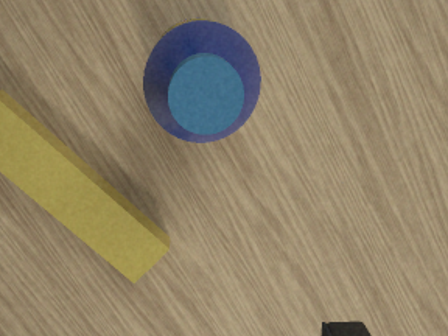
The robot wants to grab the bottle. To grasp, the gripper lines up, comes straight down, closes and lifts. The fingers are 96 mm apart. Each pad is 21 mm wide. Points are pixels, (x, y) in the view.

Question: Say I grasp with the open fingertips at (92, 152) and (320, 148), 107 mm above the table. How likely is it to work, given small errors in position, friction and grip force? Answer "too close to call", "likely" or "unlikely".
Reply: unlikely
